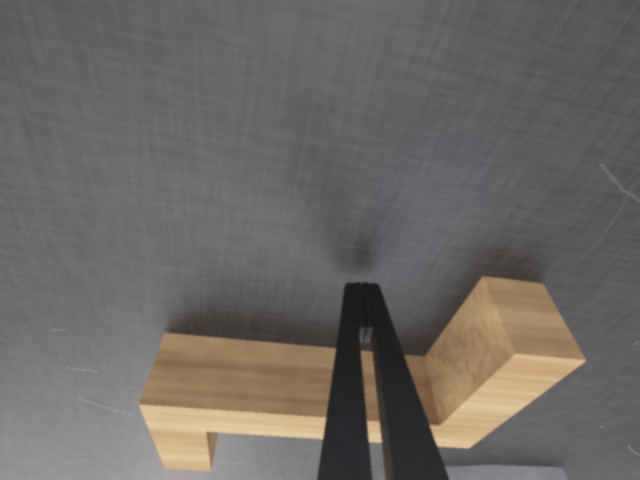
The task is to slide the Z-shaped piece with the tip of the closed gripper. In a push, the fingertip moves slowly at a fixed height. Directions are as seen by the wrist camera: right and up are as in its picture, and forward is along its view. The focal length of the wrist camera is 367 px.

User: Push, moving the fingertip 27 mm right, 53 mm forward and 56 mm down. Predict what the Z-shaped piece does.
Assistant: It slides, and turns clockwise by about 20° (seen from above).

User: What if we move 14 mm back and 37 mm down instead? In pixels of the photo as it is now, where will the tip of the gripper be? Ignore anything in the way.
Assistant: [366, 441]
